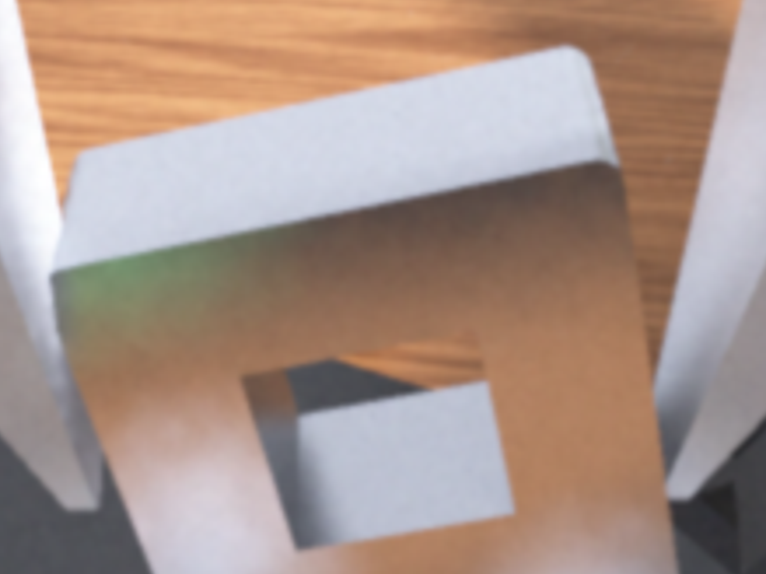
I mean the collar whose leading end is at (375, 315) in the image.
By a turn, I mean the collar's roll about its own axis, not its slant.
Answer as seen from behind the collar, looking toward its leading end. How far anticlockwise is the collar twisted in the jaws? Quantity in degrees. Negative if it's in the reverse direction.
12.0
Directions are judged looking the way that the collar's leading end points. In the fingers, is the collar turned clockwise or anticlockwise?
Anticlockwise
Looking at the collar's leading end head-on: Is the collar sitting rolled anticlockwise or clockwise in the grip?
Clockwise
